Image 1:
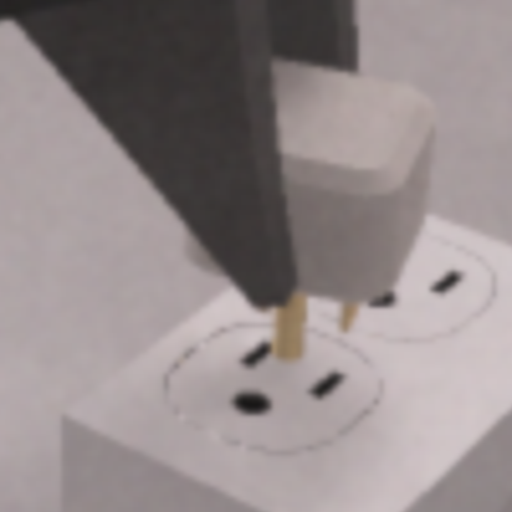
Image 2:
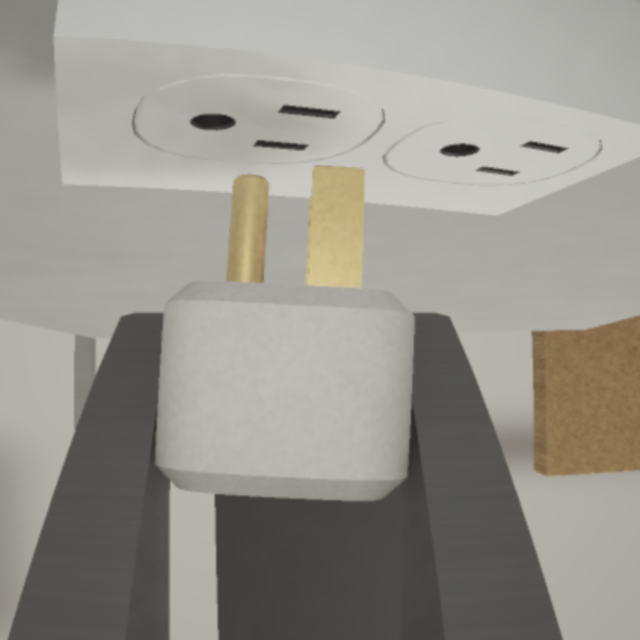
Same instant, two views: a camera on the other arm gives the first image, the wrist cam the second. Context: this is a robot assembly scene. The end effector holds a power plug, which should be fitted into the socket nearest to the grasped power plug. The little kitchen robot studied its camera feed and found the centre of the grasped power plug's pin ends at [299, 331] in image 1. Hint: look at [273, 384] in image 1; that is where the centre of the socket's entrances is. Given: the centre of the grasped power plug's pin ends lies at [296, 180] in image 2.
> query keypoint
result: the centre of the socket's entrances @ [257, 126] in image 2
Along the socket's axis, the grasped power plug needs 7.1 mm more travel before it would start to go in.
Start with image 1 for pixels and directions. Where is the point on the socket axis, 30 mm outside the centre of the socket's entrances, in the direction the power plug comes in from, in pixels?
[287, 215]

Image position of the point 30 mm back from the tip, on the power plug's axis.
[309, 165]

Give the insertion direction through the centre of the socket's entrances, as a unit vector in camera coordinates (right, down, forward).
[-0.06, 0.80, 0.60]

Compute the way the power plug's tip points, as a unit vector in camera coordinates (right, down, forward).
[-0.03, 0.77, 0.64]

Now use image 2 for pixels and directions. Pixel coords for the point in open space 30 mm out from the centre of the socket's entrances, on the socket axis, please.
[257, 355]

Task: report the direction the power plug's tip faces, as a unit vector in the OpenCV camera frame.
[0.05, -0.99, 0.10]

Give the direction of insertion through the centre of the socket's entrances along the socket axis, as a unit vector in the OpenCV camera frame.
[-0.01, -1.00, 0.09]

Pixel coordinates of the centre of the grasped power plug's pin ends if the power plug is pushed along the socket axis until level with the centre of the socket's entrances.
[295, 131]

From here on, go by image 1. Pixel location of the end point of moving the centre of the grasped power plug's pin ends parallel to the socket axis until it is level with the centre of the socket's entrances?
[296, 369]

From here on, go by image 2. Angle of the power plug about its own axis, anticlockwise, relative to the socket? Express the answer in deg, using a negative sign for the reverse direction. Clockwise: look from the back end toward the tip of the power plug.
17

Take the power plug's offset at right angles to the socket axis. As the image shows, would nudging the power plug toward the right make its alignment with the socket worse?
Yes

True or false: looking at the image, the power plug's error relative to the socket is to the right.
True

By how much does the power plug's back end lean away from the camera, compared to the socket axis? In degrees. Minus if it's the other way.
0

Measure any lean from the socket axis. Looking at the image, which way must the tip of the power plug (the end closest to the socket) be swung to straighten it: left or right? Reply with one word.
left

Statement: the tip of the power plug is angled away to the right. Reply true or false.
true

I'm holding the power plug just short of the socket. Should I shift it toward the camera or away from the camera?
I should shift it toward the camera.

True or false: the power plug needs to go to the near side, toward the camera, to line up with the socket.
True
